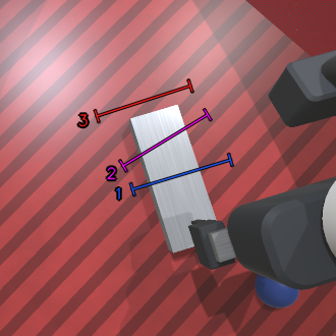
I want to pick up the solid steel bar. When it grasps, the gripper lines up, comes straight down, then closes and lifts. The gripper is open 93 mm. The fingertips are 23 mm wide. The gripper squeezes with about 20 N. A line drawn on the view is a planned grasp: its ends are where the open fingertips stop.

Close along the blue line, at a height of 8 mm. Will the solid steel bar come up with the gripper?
Yes
